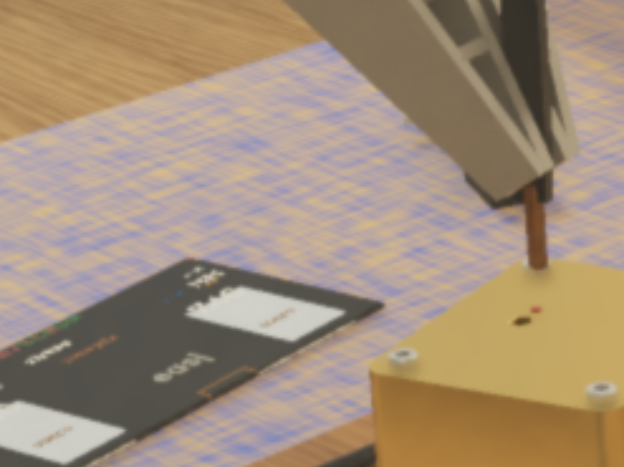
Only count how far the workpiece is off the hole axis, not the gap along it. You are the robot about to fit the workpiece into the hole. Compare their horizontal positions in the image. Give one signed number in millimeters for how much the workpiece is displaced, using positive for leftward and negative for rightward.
-3.7 mm
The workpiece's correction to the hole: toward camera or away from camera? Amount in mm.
Away from camera, 23.0 mm.
